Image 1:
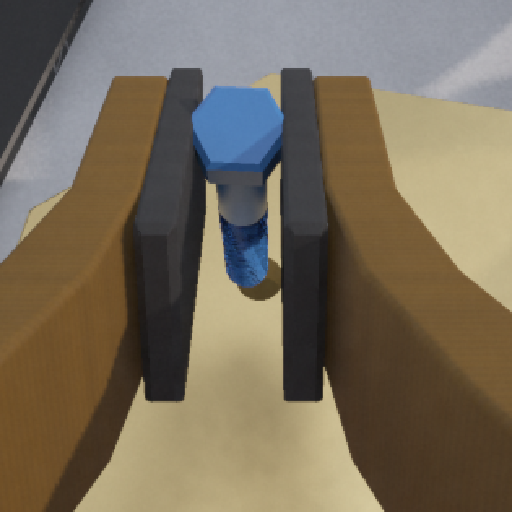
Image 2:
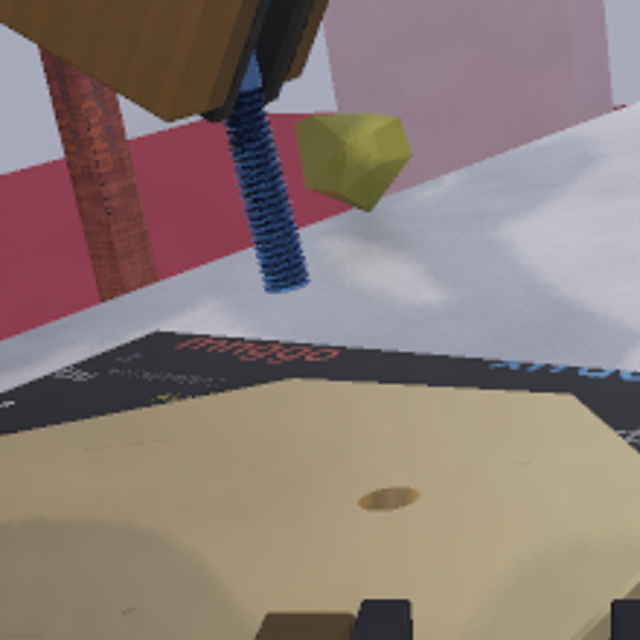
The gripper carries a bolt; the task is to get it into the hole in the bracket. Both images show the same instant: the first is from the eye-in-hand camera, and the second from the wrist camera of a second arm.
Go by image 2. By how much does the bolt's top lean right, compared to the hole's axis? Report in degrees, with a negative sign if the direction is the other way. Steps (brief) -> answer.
Bottom at (288, 287)
10 mm back along its center line: (256, 163)
If it were straight, that would be at (264, 162)
The difference has a component of 7.7 px left
At about 12.75 px/mm, that's 7.7 / 12.75 = 0.6 mm
Its top leans asin(0.6 / 10) = 3° that way, so its bottom points right
Final answer: -3
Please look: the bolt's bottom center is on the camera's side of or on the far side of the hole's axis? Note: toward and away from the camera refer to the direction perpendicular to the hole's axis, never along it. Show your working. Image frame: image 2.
Image 2: bottom at (288, 287), hole at (389, 498)
Image 1: bottom at (247, 267), hole at (259, 278)
Let g be the gap along the axis, d the offset away from image 2's camera, and s the offset to the right in image 2
s ≈ -5.1 mm
In image 2 it looks 18.4 mm out along the axis: 0.93 g + 0.36 d + 0.01 s = 18.4
In image 1 it looks -1.1 mm across the axis (right is positive): -0.9 d - 0.43 s = -1.1
Solving: g = 18.4 mm, d = 3.7 mm
Final answer: Far side
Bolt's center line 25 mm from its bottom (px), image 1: (239, 151)
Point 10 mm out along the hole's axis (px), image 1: (258, 241)
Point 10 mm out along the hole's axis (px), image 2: (369, 386)
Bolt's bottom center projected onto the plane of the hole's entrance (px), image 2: (327, 493)
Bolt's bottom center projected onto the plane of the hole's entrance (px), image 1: (250, 332)
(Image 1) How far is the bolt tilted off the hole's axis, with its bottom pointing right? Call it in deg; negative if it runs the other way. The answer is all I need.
0
